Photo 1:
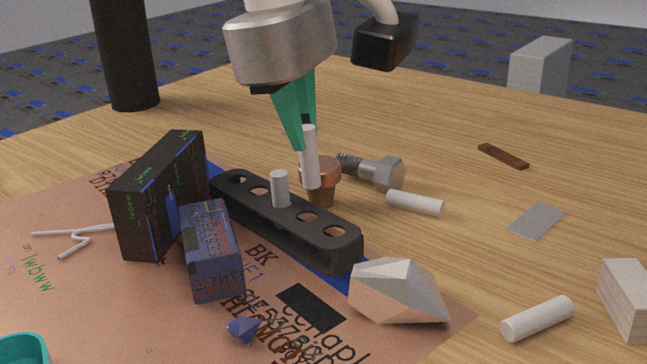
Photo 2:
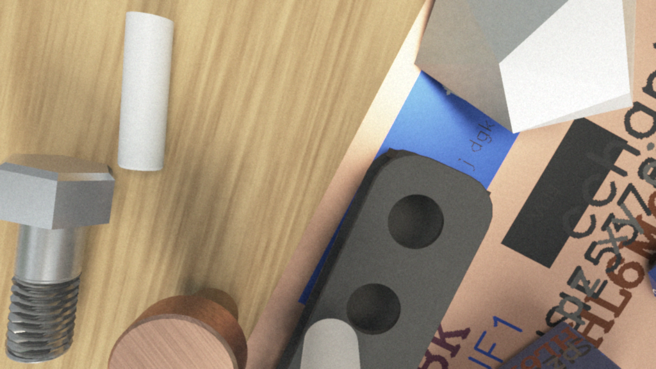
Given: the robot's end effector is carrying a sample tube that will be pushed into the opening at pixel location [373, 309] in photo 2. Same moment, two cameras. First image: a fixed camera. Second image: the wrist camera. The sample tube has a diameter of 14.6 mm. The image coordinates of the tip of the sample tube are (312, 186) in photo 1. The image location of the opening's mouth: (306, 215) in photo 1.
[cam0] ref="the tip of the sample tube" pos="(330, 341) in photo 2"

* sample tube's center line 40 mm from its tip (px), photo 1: (307, 139)
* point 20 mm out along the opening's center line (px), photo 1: (304, 194)
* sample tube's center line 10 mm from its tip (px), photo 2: (330, 364)
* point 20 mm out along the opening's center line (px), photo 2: (381, 341)
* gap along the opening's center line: 19.9 mm
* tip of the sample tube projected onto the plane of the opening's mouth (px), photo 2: (330, 309)
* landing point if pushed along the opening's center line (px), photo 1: (313, 207)

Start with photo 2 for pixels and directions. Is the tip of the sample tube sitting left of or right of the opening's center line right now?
left

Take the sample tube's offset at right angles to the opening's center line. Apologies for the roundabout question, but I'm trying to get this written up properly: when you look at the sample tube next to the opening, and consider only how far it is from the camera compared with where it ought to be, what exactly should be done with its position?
Move it farther from the camera

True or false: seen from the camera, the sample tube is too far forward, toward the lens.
True

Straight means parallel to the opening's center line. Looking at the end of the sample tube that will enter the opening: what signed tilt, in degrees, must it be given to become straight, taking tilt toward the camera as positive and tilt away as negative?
-3°

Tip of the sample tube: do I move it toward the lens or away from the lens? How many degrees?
Away from the lens, 3°

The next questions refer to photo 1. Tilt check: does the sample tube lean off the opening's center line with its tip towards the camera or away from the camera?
towards
